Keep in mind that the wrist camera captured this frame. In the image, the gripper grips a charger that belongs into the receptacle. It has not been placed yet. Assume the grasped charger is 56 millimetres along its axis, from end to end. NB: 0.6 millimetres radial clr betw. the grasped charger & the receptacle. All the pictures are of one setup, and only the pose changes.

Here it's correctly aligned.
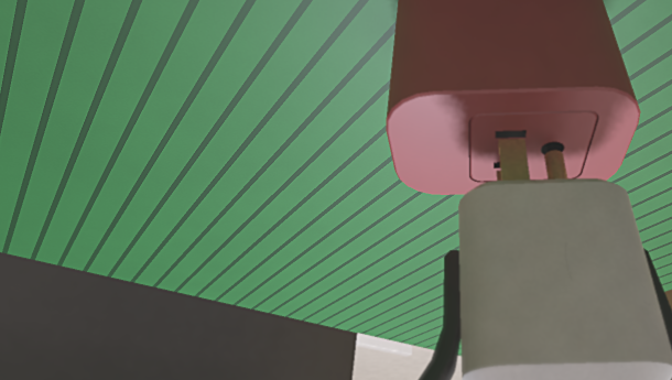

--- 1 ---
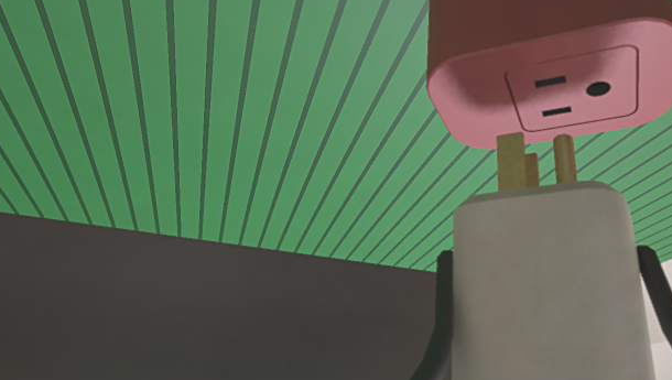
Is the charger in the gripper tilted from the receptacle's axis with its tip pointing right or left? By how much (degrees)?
2.4° right
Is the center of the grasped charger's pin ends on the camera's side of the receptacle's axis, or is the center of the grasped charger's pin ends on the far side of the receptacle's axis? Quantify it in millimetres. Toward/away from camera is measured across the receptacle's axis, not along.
0 mm
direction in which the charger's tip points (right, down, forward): [0.01, -0.91, 0.42]

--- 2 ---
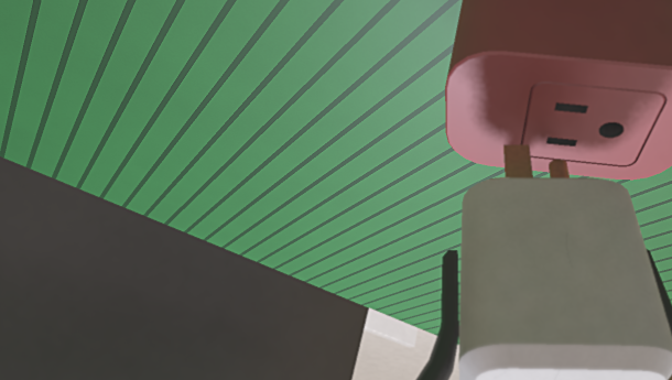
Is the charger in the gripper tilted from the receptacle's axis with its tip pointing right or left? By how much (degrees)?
6.8° left
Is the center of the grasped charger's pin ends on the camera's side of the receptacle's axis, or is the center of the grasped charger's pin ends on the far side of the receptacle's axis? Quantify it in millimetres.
7 mm to the far side
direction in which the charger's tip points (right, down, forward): [0.02, -0.71, 0.71]

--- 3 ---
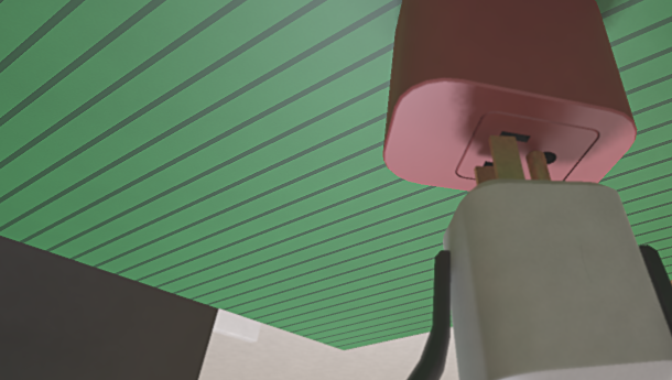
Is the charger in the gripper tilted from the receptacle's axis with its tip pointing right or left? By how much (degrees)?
5.9° left
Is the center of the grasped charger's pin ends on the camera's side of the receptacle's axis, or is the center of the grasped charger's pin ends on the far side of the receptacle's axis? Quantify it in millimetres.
4 mm to the camera's side
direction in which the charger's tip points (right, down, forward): [-0.12, -0.80, 0.58]

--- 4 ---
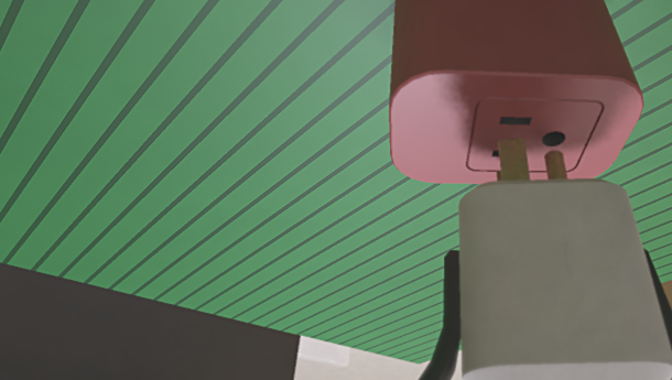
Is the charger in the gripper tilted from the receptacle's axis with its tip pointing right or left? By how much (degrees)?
2.0° right
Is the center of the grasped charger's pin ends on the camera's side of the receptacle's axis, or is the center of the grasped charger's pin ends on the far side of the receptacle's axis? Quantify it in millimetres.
3 mm to the far side
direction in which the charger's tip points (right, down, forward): [-0.02, -0.79, 0.62]

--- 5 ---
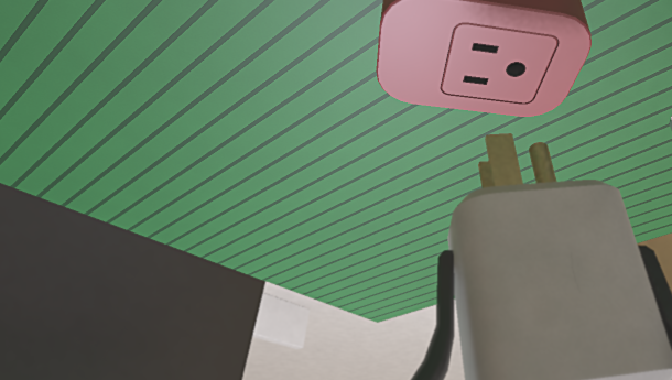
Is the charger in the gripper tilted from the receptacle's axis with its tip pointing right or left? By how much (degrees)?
4.9° left
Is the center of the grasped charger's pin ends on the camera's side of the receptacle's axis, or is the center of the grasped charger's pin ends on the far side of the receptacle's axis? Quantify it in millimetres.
5 mm to the camera's side
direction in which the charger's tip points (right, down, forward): [-0.13, -0.86, 0.50]

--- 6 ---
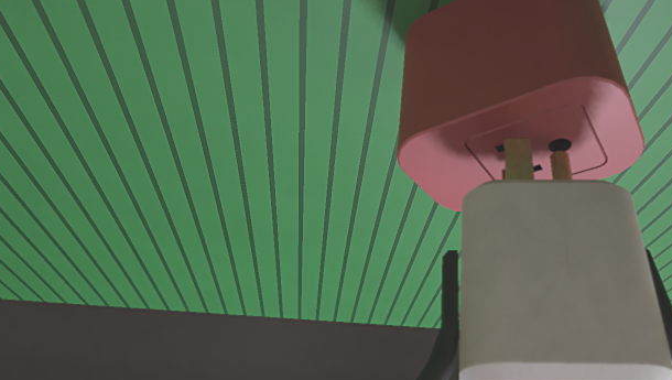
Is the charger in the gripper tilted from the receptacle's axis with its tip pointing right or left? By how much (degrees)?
2.0° right
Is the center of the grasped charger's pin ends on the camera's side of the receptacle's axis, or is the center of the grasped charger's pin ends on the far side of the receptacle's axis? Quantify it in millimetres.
2 mm to the camera's side
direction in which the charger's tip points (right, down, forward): [0.02, -0.79, 0.62]

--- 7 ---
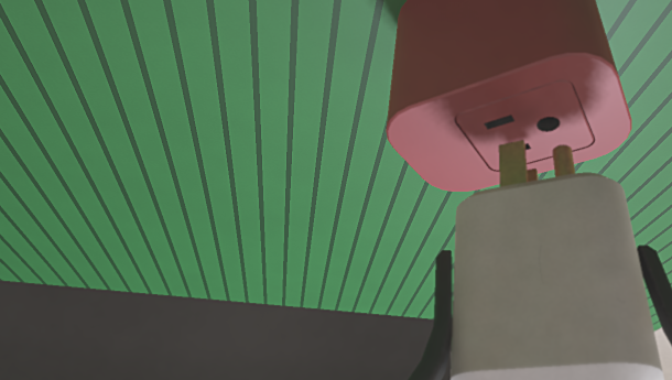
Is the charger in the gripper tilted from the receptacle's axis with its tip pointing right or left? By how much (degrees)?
2.2° right
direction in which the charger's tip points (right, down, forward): [0.03, -0.80, 0.60]
